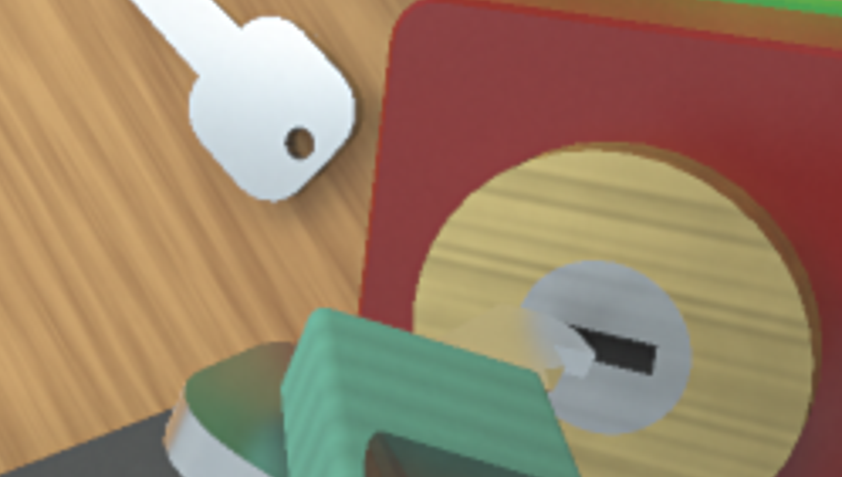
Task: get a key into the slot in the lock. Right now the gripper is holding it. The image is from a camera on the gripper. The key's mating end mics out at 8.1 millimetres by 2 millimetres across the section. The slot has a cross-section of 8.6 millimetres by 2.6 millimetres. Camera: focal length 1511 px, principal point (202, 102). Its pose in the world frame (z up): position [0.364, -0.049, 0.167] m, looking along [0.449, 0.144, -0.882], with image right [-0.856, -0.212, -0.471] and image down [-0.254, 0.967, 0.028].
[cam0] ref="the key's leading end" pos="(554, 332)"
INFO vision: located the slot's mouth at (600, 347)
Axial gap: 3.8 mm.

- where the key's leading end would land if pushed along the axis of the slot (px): (567, 321)
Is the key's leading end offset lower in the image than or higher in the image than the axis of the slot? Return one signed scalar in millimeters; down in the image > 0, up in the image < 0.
-2
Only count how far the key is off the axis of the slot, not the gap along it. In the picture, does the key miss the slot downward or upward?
It misses upward in the picture.
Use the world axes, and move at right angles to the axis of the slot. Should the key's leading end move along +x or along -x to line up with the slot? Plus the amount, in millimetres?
-x, 3 mm
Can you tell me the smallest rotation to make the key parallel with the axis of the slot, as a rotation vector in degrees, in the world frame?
[-3, -1, 0]
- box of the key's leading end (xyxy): [535, 313, 573, 351]
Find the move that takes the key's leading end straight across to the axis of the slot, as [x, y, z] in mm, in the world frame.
[-3.0, 1.2, -0.1]
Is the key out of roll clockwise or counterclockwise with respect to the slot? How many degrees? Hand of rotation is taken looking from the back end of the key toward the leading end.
clockwise, 16°
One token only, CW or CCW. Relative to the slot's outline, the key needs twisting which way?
CCW
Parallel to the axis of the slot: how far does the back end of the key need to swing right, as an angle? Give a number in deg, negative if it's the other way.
0
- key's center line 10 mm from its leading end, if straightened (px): (516, 365)
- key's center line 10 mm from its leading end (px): (515, 358)
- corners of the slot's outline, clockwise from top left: (549, 319), (657, 345), (652, 376), (545, 349)
